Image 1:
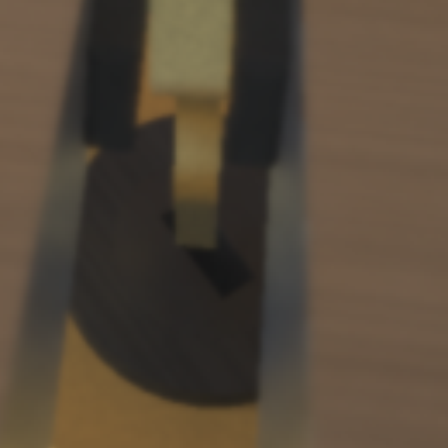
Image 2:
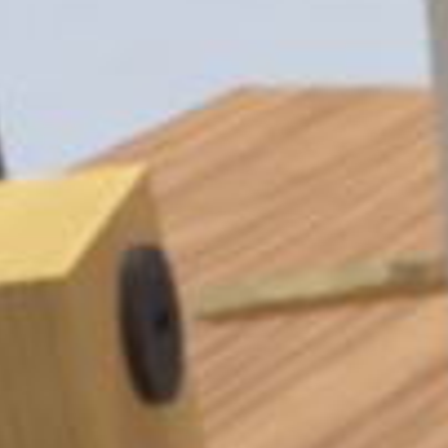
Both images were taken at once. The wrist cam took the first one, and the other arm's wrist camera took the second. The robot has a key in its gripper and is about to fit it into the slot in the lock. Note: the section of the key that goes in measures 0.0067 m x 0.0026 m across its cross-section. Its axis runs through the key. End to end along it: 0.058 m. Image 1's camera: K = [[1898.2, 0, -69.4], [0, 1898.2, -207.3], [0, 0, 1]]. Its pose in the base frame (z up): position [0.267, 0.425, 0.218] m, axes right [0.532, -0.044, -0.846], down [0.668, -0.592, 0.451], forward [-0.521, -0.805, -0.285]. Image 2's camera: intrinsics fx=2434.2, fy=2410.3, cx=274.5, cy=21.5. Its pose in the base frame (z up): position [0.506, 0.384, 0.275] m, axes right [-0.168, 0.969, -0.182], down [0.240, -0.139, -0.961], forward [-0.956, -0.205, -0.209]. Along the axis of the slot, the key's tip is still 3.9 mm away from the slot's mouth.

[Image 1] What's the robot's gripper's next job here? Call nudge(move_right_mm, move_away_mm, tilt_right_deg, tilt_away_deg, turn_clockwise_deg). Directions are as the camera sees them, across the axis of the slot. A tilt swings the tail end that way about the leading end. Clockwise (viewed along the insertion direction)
nudge(0.9, 0.9, 4, -5, -41)
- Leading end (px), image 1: (196, 232)
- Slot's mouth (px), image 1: (207, 246)
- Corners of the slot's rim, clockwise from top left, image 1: (159, 216), (193, 195), (257, 277), (222, 299)
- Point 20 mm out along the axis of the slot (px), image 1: (232, 110)
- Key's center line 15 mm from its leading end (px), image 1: (199, 108)
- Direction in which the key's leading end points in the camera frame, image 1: [0.09, 0.67, 0.74]
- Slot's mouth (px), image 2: (161, 322)
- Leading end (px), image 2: (190, 309)
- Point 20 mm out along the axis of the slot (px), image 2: (319, 304)
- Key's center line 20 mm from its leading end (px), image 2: (351, 287)
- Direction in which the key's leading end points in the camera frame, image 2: [-0.98, 0.15, 0.10]
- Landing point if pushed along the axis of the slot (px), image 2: (159, 313)
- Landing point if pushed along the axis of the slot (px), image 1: (192, 256)
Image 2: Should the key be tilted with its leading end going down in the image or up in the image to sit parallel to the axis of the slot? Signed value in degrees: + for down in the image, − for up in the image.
-1
